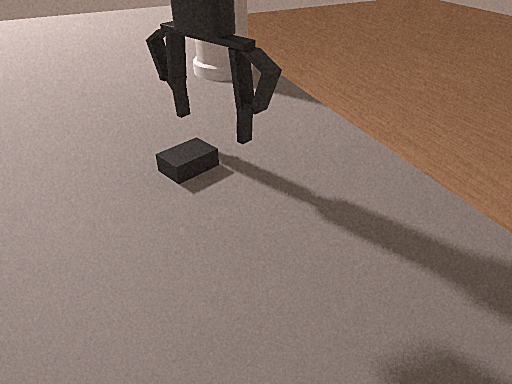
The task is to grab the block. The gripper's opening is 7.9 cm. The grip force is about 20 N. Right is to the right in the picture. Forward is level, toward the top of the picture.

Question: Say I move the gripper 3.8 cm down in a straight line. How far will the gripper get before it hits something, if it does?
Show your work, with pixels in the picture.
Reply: Path of the gripper's tip: [212, 127] to [215, 161]
Height above the table: 3.0 cm to -0.8 cm
After 3.1 cm, a finger hits the table at [238, 170].
Answer: About 3.1 cm
